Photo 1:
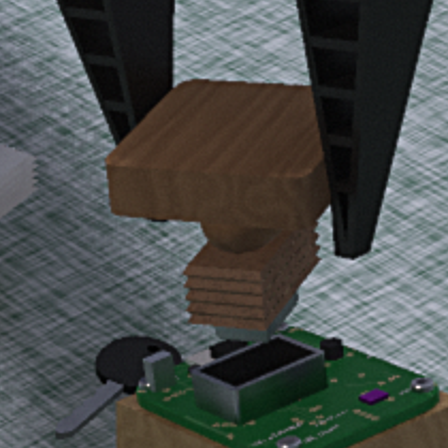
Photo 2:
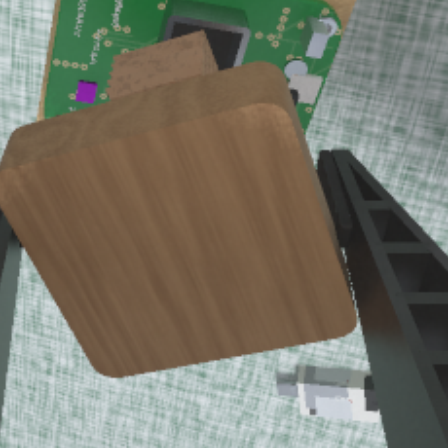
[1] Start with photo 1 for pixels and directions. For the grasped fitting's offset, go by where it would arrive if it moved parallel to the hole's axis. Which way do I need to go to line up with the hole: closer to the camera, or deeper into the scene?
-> Deeper into the scene.
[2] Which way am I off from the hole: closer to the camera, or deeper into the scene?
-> Closer to the camera.
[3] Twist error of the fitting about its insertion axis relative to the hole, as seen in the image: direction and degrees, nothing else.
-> counterclockwise 32°
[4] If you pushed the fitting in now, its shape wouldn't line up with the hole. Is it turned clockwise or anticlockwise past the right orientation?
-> It's turned anticlockwise past it.
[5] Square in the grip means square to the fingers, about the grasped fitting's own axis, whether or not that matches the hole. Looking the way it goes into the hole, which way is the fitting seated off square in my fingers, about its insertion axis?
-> Counterclockwise
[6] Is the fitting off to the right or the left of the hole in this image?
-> The right
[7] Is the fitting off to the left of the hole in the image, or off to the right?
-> It's off to the right.
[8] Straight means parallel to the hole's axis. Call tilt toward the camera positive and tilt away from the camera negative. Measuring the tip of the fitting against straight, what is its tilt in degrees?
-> -4°
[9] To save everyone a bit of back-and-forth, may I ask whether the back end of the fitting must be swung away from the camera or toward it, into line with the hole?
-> Away
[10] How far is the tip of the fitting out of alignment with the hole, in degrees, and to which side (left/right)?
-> 3 degrees, left
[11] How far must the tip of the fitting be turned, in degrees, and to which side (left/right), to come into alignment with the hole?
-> 3 degrees, right
